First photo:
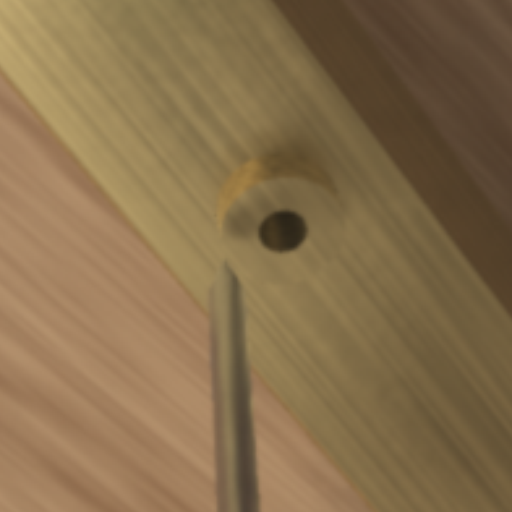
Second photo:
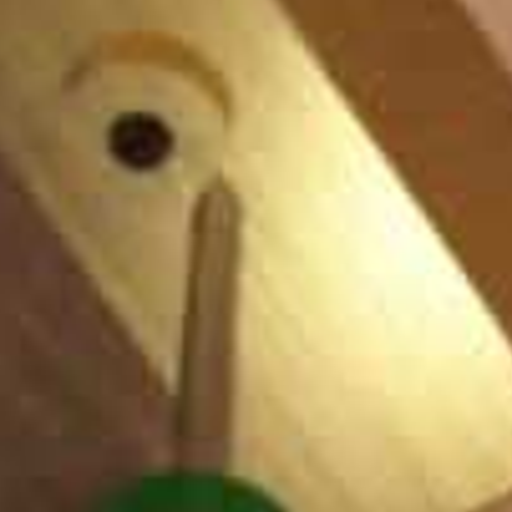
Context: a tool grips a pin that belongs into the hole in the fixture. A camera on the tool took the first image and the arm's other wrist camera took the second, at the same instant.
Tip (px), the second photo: (220, 173)
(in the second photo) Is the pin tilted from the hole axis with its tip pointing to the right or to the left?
Left
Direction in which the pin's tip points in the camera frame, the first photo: [-0.05, -0.49, 0.87]
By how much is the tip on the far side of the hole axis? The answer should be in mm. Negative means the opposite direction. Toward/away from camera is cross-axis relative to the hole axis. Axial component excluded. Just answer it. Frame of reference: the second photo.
-1.2
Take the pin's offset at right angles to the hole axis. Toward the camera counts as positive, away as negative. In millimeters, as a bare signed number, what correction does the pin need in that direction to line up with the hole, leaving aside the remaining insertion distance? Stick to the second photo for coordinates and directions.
-1.2
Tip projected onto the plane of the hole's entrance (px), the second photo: (226, 143)
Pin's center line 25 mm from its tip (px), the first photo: (235, 460)
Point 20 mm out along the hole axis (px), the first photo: (314, 370)
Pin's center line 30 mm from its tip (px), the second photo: (202, 450)
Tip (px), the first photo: (224, 262)
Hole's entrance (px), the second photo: (140, 141)
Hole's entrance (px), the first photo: (283, 231)
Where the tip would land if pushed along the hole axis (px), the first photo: (220, 237)
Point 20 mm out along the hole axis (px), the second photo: (96, 315)
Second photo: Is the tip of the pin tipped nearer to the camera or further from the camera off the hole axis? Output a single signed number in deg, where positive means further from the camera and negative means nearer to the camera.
2.7
